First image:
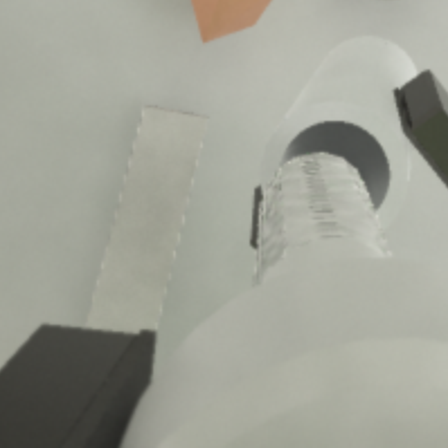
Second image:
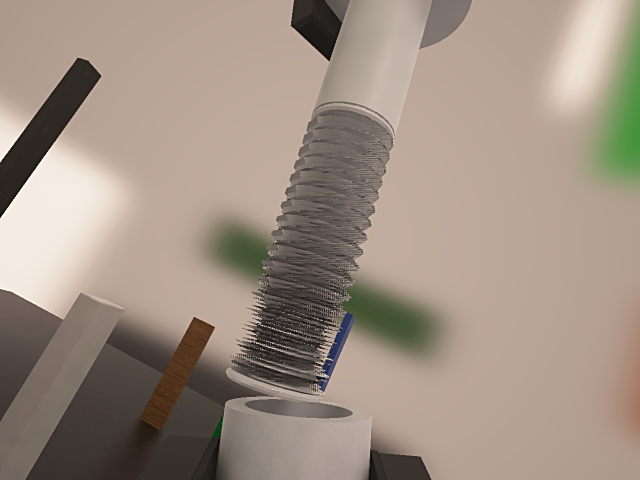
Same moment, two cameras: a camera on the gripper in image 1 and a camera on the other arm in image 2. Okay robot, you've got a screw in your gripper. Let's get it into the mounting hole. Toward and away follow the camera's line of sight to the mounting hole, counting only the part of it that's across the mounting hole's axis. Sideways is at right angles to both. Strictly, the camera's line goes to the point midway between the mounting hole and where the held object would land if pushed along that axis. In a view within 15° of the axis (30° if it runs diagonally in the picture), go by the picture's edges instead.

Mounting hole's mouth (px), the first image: (334, 175)
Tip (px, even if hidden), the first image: (314, 204)
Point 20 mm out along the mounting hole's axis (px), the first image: (320, 213)
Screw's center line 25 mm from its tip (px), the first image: (320, 243)
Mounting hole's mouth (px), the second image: (298, 407)
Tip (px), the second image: (273, 388)
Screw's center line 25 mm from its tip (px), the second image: (310, 265)
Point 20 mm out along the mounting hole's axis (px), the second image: (308, 304)
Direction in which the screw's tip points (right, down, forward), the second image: [-0.28, 0.93, -0.24]
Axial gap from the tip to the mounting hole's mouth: 3.3 mm
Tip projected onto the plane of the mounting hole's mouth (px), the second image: (271, 406)
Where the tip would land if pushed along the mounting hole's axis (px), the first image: (317, 198)
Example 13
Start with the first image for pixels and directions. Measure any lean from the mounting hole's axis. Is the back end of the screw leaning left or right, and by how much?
Right, 7.1°
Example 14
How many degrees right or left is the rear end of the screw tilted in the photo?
7.1° right.
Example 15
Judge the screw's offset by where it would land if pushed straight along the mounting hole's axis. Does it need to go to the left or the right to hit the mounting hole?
right
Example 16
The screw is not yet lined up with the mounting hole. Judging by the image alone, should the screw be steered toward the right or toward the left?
Toward the right
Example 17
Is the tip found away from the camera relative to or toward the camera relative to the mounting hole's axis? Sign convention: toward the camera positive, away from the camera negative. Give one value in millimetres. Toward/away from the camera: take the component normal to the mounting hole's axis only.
-5.3
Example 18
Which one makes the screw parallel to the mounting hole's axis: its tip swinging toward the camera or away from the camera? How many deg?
9.0 degrees toward
